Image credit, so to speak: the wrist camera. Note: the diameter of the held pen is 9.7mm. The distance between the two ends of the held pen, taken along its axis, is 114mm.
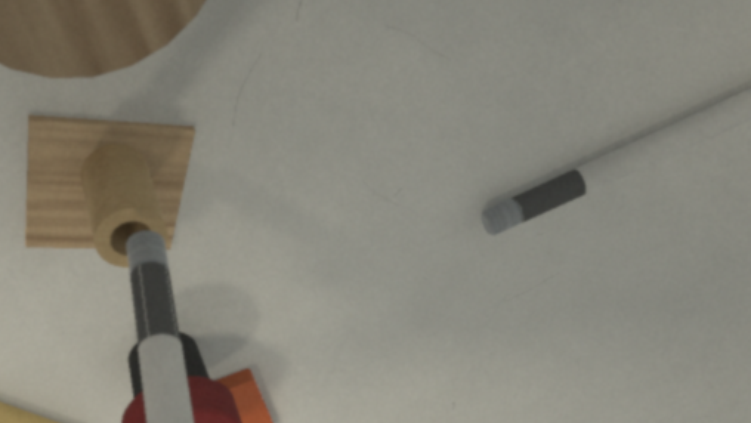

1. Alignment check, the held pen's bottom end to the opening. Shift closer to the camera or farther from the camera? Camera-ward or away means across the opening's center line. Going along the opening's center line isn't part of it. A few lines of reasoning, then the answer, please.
Leading end at (145, 242), opening at (131, 238)
Gap along the axis ≈ 9.9 mm
Pushed straight in, it lands at (138, 217)
Its miss has a component of 18.6 px closer to the camera
Scale that way ≈ 3.07 px/mm
Offset = 18.6 / 3.07 = 6.1 mm
=> Farther

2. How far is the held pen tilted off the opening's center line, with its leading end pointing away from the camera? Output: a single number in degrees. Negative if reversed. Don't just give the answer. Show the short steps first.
If it were straight, the held pen would be seen about 40° from end-on
It's seen about 45° from end-on
Its rear end leans 45 - 40 = 5° farther from the camera, so its leading end points closer to the camera
=> -5

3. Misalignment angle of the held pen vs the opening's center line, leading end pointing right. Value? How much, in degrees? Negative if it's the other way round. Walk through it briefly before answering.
Leading end at (145, 242)
50 mm back along its center line: (168, 410)
If it were straight, that would be at (187, 395)
The difference has a component of 22.7 px left
At about 4.76 px/mm, that's 22.7 / 4.76 = 4.8 mm
Its rear end leans asin(4.8 / 50) = 6° that way, so its leading end points right
=> 6
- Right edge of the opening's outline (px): (152, 233)
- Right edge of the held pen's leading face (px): (160, 239)
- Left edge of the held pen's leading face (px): (130, 245)
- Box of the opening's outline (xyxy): [109, 221, 152, 255]
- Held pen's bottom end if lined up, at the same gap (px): (137, 263)
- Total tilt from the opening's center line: 7°
